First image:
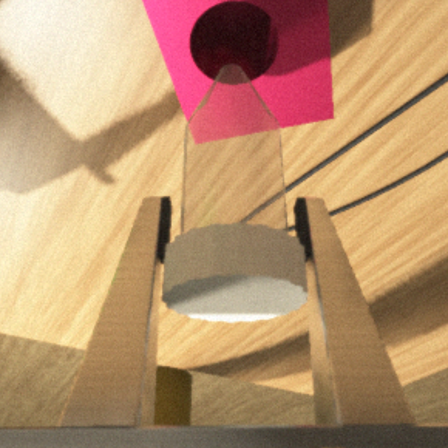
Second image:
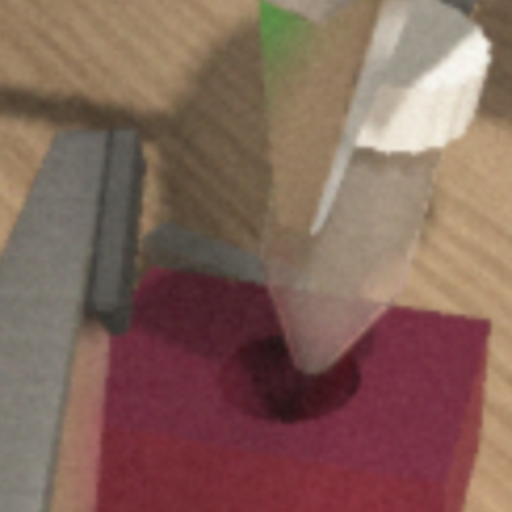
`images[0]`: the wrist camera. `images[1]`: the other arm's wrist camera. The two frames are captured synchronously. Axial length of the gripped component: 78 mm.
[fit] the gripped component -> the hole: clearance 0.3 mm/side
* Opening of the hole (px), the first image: (234, 45)
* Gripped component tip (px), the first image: (231, 72)
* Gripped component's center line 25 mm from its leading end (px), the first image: (232, 132)
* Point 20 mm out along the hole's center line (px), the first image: (235, 81)
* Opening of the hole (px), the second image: (290, 376)
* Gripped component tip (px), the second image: (311, 360)
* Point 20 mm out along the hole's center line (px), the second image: (289, 297)
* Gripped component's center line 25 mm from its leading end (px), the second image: (333, 267)
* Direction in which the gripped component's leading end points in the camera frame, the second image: [-0.22, 0.78, 0.58]
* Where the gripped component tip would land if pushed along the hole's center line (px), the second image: (311, 386)
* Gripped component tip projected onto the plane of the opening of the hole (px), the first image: (231, 61)
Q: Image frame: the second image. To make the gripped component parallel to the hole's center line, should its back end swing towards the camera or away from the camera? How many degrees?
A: 6° away
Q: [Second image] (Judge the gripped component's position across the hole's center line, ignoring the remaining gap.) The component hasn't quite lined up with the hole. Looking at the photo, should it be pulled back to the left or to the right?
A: It should be pulled back to the left.
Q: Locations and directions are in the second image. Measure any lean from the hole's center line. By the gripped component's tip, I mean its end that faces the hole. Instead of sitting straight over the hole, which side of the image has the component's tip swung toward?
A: Left
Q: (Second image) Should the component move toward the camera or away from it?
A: away
